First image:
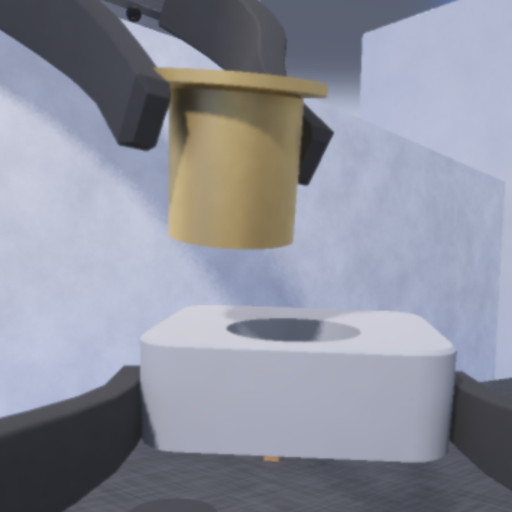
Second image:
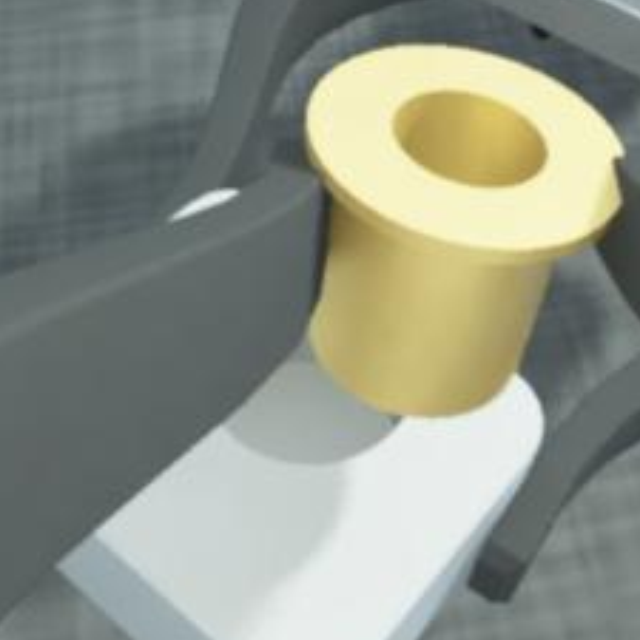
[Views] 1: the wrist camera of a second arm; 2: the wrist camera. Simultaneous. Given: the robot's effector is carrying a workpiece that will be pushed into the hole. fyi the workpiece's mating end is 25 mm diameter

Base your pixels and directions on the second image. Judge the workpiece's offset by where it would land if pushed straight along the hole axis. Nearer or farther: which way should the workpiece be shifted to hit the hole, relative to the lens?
Farther
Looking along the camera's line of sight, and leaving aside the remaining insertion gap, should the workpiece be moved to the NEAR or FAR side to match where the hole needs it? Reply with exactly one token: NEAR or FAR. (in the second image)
FAR
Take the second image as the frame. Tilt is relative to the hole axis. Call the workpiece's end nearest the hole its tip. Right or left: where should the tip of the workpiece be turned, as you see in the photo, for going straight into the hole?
right
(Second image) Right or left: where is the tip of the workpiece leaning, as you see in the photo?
left
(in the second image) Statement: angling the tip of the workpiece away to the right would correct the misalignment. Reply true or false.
true
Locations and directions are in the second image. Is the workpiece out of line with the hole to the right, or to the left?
right
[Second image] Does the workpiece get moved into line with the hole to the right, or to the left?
left
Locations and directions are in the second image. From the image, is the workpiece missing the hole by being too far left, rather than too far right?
No
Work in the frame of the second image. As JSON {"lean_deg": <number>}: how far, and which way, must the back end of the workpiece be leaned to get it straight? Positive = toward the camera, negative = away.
{"lean_deg": 9}
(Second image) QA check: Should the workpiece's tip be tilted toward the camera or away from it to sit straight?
The tip should be tilted 9° away from the camera.
